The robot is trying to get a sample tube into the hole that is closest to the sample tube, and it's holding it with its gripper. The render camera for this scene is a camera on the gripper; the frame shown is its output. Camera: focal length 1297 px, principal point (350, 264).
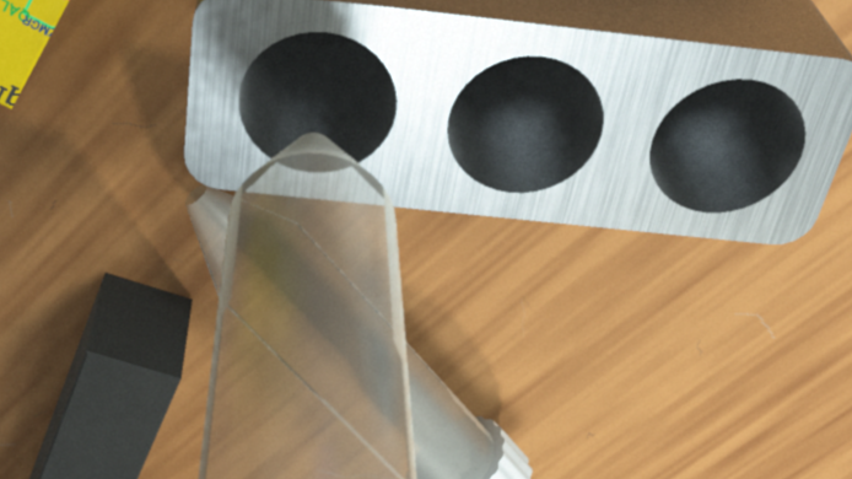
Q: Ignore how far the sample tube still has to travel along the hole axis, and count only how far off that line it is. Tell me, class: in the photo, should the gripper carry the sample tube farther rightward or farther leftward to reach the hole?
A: It should carry it farther rightward.

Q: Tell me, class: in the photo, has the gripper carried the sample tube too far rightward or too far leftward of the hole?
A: It has carried it too far leftward.
